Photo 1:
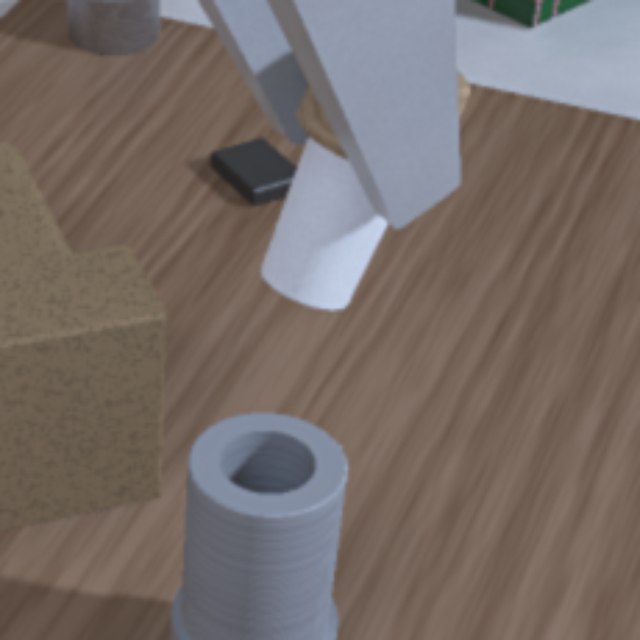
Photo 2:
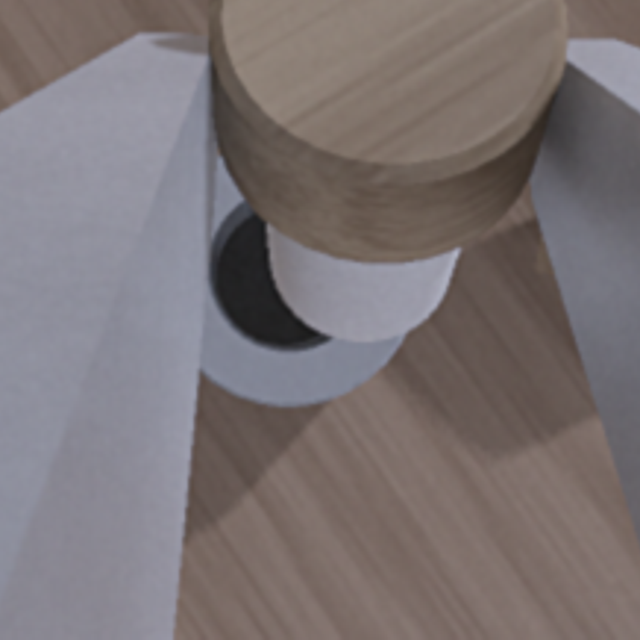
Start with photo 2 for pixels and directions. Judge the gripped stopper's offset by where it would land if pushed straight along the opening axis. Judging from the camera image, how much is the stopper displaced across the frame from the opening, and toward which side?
5.9 mm toward the right

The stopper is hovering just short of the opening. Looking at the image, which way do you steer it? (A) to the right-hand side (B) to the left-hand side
B

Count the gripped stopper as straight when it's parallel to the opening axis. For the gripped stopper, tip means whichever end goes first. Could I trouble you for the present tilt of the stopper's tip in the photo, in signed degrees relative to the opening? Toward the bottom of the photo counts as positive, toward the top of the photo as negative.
+21°

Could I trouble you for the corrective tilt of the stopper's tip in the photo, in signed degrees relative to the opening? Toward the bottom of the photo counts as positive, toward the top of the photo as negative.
-21°

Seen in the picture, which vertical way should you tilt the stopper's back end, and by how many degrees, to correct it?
Down, 21°
